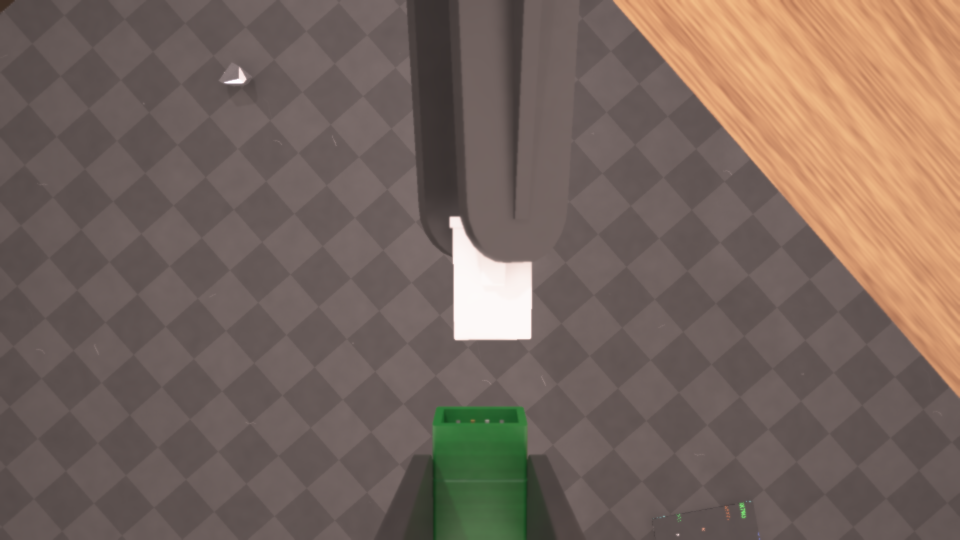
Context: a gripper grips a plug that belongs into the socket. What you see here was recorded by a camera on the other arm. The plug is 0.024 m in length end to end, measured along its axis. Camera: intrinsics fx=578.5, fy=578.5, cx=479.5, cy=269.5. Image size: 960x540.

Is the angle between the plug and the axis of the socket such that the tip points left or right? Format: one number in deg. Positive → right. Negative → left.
0
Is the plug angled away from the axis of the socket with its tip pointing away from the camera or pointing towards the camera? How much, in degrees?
0°
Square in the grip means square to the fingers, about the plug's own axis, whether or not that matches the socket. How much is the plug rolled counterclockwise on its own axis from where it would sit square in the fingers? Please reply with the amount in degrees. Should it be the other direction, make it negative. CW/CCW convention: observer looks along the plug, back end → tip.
-28
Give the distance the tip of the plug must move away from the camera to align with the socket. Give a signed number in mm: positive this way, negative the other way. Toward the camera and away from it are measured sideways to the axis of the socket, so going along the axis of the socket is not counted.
-0.4
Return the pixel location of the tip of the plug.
(491, 335)
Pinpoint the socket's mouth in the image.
(479, 415)
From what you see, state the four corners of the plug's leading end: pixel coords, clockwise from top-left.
(453, 332), (525, 331), (531, 339), (454, 340)
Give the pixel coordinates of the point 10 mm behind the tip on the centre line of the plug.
(491, 286)
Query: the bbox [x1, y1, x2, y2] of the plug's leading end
[453, 331, 531, 340]
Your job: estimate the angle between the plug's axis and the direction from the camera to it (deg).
79
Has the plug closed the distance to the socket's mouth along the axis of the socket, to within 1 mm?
no
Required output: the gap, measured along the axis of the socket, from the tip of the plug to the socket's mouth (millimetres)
16.4
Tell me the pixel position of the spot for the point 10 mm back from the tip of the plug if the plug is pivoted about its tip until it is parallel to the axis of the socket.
(491, 286)
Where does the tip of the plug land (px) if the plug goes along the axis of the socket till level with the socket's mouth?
(491, 415)
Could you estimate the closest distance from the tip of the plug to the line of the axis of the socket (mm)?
2.3
